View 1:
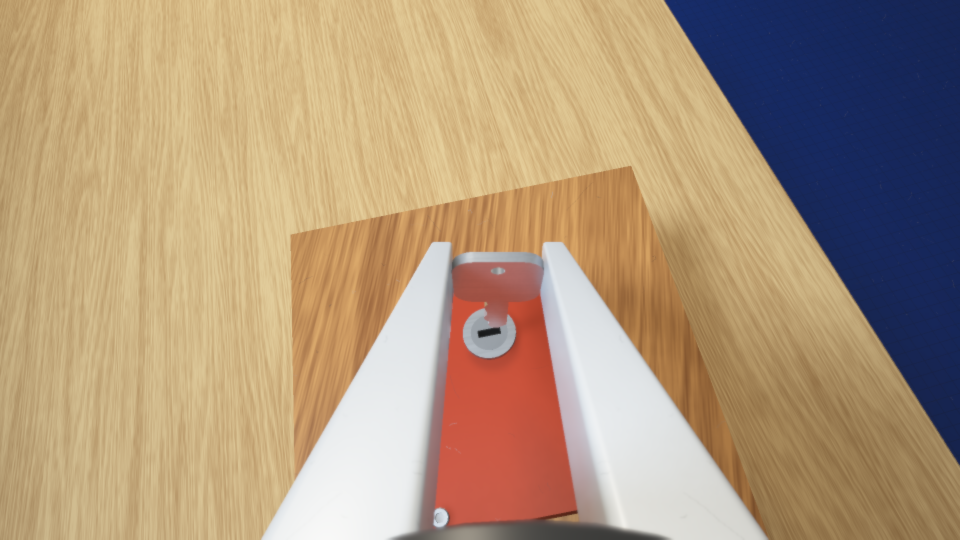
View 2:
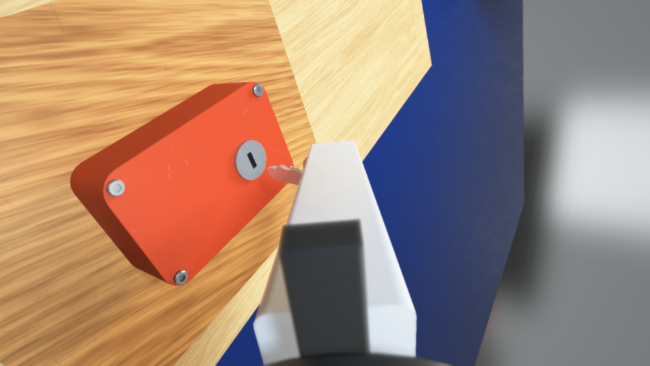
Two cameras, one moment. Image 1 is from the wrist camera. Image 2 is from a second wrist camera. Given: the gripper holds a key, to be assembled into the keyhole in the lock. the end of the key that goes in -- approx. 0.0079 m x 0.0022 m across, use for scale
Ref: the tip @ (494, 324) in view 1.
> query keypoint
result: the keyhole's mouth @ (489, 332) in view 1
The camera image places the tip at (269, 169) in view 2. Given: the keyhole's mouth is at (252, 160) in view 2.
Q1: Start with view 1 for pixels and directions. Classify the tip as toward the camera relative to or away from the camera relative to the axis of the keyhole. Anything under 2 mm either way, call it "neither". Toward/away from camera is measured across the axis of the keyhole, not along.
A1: Toward
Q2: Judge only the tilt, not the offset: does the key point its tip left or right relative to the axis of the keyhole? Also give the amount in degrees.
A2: Left, 6 deg
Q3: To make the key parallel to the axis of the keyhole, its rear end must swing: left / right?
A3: Left
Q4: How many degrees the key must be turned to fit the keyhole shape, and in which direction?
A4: 10° counterclockwise
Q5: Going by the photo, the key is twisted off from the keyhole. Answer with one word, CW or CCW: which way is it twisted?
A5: CW
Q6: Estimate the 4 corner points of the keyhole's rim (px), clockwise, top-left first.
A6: (477, 330), (499, 326), (501, 333), (478, 338)
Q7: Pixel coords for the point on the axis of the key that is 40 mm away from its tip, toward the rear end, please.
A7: (497, 271)
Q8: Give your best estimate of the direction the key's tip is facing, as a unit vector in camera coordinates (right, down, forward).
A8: [0.00, 0.46, 0.89]
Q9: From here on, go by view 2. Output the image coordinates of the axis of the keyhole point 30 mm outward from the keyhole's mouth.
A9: (297, 165)
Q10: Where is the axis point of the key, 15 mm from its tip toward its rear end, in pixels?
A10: (293, 175)
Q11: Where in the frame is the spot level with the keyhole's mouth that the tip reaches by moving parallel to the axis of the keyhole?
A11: (250, 167)
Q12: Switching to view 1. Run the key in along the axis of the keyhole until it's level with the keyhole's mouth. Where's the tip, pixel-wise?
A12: (497, 336)
